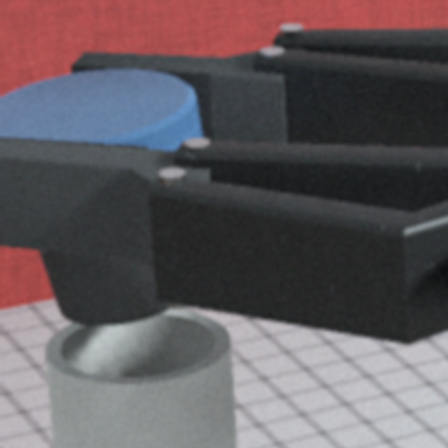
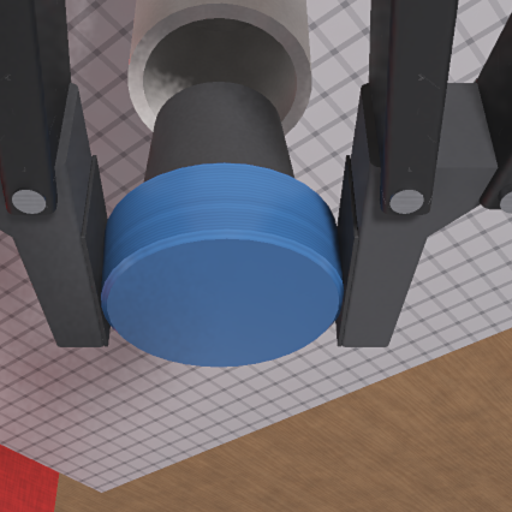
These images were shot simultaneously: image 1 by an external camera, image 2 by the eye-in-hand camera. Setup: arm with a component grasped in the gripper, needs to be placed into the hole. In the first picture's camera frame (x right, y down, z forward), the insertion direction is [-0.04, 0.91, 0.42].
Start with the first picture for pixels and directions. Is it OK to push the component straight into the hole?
Not yet. Swing the component's back end 6° right, pivoting on its leading end. Shift the component 2 mm right and 1 mm towards the camera. Then slide it straight in.
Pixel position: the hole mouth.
(138, 344)
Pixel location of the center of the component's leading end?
(122, 299)
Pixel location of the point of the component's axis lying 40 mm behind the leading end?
(86, 107)
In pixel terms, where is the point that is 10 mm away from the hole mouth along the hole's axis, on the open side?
(135, 298)
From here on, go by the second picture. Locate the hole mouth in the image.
(220, 86)
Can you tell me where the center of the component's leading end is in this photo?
(218, 131)
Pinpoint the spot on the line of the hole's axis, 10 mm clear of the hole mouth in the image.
(219, 121)
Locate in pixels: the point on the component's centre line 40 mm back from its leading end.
(223, 308)
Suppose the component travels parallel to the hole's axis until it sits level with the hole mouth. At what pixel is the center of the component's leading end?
(218, 98)
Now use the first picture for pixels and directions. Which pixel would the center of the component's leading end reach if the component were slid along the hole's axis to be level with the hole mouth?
(125, 343)
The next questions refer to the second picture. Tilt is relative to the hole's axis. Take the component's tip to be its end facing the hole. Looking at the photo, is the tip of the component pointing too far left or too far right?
It's pointing too far left.
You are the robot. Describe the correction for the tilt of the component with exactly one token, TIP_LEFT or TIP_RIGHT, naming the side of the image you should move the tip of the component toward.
TIP_RIGHT
